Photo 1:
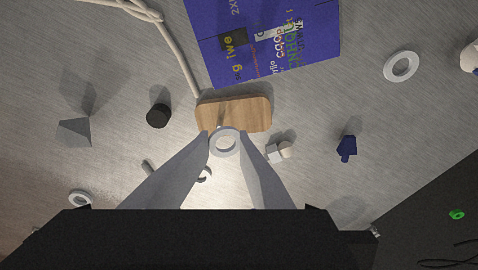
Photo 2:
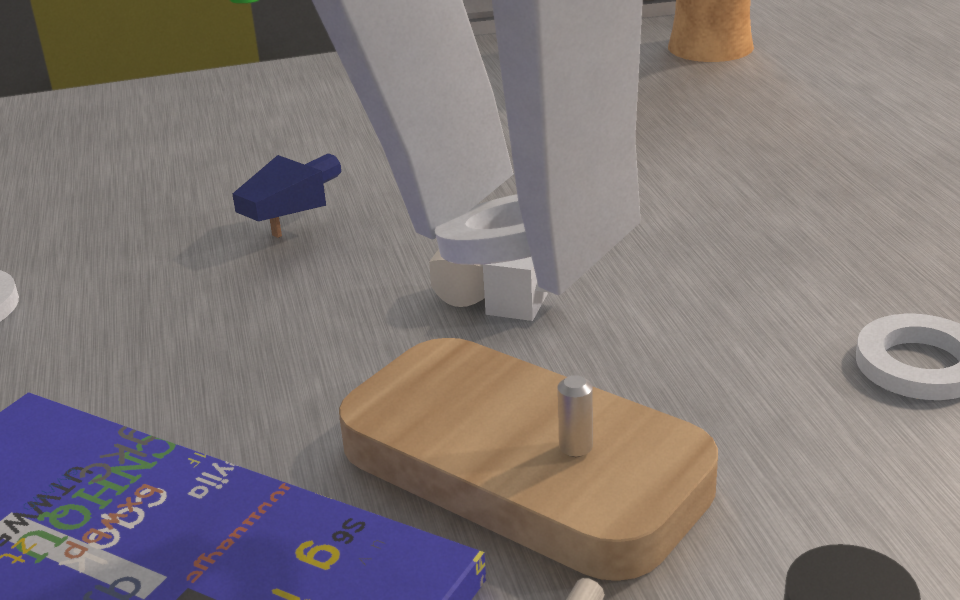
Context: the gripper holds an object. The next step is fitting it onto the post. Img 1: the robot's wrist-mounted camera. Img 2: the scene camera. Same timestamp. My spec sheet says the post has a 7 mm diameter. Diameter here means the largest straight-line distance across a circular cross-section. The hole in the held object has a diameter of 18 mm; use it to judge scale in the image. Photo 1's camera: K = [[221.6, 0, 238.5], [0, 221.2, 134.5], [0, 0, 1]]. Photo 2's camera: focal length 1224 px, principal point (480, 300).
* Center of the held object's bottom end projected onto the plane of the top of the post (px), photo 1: (226, 122)
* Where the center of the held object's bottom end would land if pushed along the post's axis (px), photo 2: (524, 381)
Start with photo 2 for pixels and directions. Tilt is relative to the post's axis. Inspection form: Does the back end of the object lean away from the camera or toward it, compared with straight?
The back end leans 13° away from the camera.
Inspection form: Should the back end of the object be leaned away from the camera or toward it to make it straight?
The back end should be leaned 13° toward the camera.
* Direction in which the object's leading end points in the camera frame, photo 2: [0.22, 0.93, 0.30]
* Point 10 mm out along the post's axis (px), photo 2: (574, 339)
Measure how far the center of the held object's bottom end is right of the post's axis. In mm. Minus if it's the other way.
-10.0
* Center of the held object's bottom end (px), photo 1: (224, 140)
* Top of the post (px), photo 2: (574, 381)
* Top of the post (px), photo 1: (219, 127)
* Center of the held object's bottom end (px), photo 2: (518, 237)
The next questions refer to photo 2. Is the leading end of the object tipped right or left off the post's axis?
Right
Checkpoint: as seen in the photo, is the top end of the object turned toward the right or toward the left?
left
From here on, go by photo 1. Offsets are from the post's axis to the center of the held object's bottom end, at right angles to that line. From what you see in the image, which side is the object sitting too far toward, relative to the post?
The right
